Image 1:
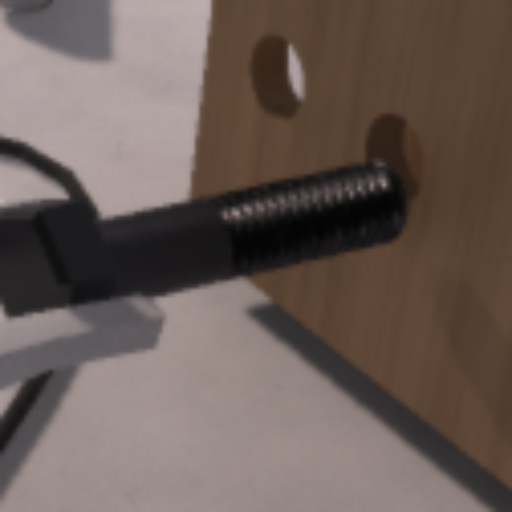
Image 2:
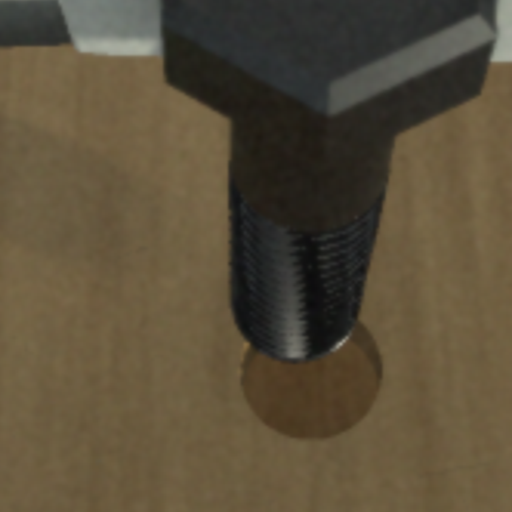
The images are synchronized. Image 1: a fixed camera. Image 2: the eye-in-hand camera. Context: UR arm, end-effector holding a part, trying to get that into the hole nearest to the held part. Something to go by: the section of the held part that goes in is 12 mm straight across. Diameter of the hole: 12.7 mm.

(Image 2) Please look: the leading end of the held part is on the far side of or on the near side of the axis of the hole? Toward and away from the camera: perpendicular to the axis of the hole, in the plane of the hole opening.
far side

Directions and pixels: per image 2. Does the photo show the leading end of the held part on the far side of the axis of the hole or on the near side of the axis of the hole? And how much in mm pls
far side, 5.6 mm

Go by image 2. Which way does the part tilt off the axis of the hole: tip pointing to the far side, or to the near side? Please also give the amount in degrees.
far side, 0.2°

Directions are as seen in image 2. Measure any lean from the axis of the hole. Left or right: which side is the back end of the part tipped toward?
Right

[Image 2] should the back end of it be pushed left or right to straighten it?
left

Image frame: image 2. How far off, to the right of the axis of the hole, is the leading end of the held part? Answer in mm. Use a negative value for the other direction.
-1.3
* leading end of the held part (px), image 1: (383, 201)
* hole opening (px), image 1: (394, 158)
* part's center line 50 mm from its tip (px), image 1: (76, 270)
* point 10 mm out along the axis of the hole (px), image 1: (338, 173)
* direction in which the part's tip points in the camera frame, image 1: [0.86, -0.25, 0.45]
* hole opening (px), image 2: (310, 369)
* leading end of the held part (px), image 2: (295, 302)
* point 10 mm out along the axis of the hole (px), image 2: (310, 330)
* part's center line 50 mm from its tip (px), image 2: (324, 10)
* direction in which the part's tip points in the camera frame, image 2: [-0.06, 0.50, 0.87]
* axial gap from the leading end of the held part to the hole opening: 1.8 mm
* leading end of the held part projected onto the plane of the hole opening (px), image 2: (295, 309)
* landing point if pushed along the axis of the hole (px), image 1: (393, 198)

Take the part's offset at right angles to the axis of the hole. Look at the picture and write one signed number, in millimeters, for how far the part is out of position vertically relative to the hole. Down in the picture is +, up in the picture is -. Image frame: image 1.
+5.3 mm

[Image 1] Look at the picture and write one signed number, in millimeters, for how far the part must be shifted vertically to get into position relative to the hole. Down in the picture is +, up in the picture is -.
-5.3 mm
